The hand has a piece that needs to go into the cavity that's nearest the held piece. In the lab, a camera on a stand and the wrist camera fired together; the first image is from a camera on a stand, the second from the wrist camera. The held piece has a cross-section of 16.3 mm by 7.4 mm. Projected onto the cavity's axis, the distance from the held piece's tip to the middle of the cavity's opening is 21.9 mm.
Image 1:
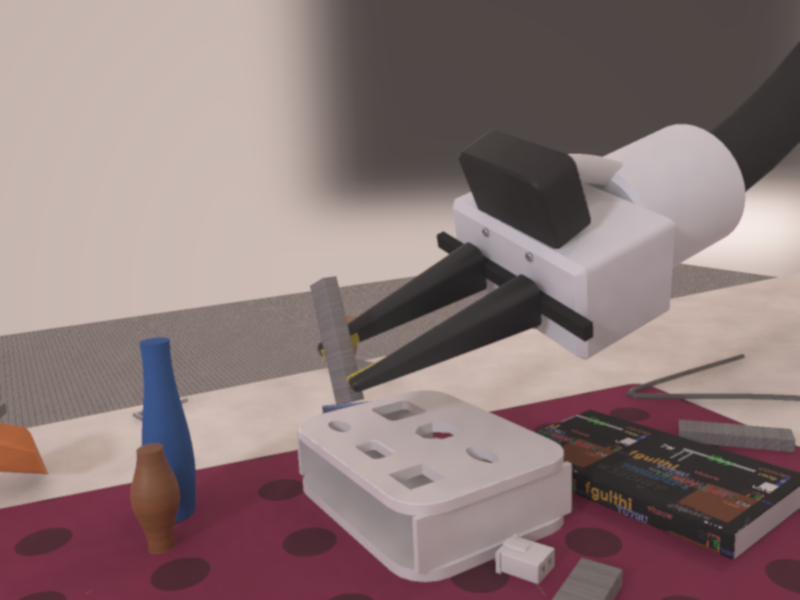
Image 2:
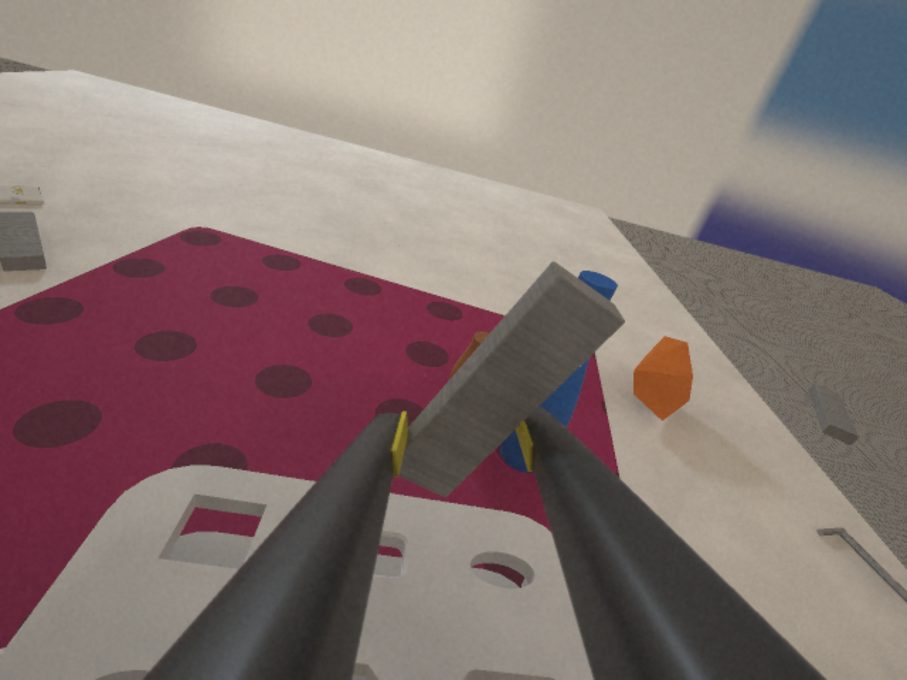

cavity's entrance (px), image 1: (374, 448)
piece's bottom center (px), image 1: (350, 402)
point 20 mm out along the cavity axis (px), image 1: (372, 407)
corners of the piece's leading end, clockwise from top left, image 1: (335, 405), (349, 402), (364, 398), (350, 402)
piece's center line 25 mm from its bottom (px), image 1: (338, 349)
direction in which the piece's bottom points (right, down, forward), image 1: [0.23, 0.97, -0.12]
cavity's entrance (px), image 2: (365, 550)
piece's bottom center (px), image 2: (418, 472)
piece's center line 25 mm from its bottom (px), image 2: (481, 404)
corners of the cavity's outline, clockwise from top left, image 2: (329, 525), (406, 536), (403, 576), (319, 565)
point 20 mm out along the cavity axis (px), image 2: (378, 495)
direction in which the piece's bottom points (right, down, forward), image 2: [-0.58, 0.70, 0.42]
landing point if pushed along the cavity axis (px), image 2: (401, 530)
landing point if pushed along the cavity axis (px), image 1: (352, 446)
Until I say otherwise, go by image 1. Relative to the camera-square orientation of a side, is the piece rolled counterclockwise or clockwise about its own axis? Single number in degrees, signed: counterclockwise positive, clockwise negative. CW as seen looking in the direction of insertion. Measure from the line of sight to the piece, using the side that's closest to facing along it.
25
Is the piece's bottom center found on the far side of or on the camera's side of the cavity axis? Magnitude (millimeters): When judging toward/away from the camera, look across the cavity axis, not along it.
4.1 mm to the far side
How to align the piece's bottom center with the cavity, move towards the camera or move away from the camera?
towards
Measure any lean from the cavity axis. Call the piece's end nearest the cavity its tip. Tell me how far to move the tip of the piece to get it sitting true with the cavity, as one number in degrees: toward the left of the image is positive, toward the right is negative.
9°
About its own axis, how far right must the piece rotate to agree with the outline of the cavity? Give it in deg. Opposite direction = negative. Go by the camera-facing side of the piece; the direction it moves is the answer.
0
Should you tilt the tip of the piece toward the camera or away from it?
away
